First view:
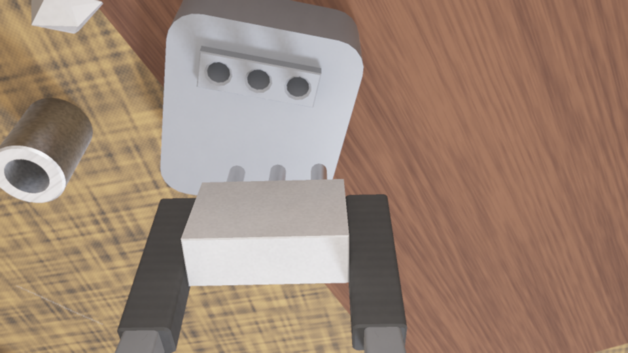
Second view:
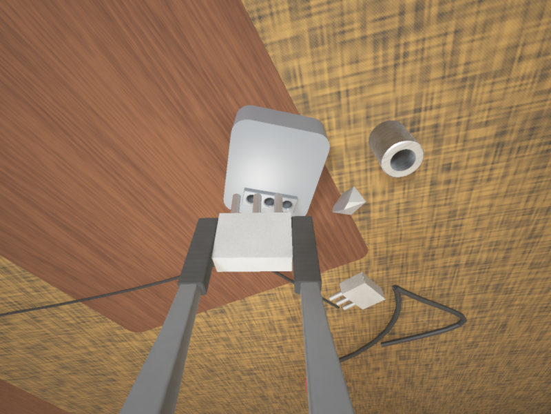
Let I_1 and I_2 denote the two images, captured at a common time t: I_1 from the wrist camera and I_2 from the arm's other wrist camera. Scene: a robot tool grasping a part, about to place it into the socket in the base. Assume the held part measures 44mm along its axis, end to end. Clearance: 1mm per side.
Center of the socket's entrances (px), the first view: (258, 80)
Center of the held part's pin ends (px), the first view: (278, 171)
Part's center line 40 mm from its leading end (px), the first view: (268, 250)
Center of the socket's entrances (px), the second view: (269, 202)
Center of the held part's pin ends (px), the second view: (257, 196)
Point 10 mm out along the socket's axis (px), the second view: (269, 211)
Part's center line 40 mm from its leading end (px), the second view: (253, 256)
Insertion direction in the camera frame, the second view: [0.00, -0.62, 0.78]
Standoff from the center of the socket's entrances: 19.3 mm
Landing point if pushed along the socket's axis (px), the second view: (259, 177)
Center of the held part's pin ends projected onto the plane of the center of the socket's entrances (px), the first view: (281, 134)
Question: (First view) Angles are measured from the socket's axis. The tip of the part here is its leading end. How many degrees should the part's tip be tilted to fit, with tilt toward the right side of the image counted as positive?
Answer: -2°
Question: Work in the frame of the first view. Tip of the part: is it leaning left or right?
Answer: Right.
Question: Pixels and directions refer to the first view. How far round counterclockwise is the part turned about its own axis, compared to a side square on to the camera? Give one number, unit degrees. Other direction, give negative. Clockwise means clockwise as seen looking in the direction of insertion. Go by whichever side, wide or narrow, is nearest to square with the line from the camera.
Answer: 10
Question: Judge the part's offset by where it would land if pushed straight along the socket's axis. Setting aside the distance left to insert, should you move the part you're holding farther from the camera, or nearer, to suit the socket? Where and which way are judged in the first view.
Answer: Nearer
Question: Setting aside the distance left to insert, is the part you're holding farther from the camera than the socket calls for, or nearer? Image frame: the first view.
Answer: Farther
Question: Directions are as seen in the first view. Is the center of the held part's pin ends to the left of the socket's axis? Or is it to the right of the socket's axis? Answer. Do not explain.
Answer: Right
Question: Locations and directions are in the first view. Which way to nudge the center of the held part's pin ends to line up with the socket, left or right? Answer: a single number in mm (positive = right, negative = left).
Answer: -9.0
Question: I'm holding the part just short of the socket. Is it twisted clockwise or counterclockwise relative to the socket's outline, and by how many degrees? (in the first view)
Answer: Counterclockwise, 13 degrees.
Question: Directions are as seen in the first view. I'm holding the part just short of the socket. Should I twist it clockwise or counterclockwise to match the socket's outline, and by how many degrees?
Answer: Clockwise, 13 degrees.
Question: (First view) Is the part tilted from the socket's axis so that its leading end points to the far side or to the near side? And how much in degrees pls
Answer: Far side, 11°
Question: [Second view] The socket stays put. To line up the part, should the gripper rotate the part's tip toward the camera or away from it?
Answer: Rotate the tip 11° away from the camera.
